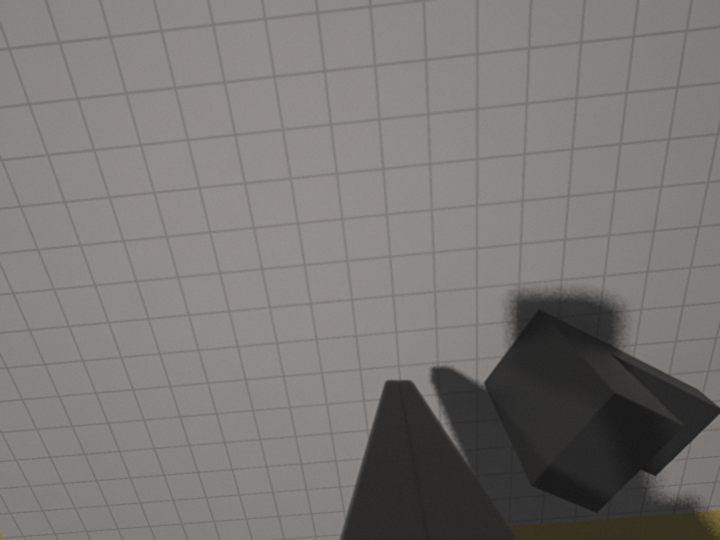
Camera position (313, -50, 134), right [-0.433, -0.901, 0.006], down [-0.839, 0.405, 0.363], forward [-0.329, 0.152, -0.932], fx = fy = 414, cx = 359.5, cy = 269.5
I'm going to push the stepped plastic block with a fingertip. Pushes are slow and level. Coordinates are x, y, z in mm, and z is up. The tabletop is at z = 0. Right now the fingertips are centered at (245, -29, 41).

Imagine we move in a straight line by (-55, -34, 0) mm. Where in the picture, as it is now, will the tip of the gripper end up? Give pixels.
(575, 482)

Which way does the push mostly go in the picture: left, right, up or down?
right

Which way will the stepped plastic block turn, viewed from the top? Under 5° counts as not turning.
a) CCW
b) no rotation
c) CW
a
